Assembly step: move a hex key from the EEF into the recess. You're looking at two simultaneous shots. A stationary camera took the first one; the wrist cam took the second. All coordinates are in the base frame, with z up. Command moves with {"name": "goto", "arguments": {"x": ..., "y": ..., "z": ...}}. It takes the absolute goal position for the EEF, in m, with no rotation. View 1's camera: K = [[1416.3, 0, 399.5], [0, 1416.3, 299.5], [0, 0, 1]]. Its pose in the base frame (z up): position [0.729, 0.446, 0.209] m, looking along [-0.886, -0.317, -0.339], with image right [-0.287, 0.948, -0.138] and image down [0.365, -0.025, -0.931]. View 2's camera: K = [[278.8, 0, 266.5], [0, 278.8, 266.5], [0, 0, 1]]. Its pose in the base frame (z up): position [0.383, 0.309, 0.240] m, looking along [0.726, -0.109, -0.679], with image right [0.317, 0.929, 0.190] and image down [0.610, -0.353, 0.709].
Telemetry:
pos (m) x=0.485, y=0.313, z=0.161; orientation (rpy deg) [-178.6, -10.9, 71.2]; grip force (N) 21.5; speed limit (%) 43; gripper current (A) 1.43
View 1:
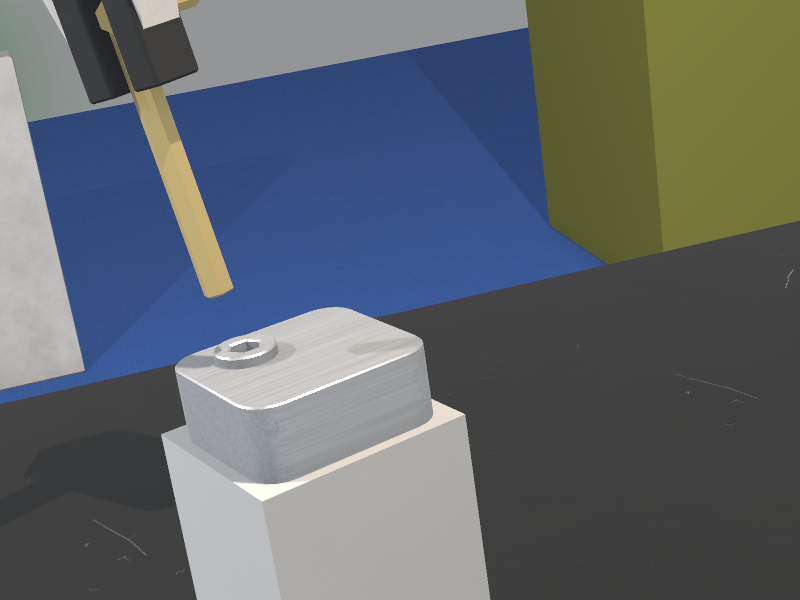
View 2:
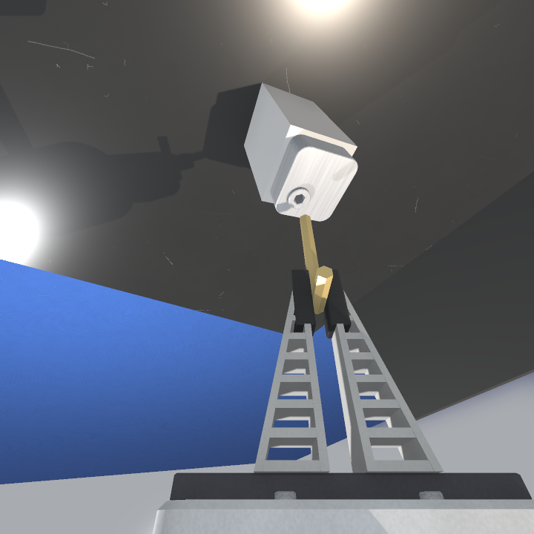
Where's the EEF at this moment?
x=0.485, y=0.313, z=0.161
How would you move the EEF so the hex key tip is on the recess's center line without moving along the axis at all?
{"name": "goto", "arguments": {"x": 0.481, "y": 0.314, "z": 0.161}}
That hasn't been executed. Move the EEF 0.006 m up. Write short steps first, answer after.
Now at x=0.485, y=0.313, z=0.161
Move by x=0.000, y=0.000, z=0.006
x: 0.485 + 0.000 = 0.485
y: 0.313 + 0.000 = 0.313
z: 0.161 + 0.006 = 0.167
=> {"name": "goto", "arguments": {"x": 0.485, "y": 0.313, "z": 0.167}}
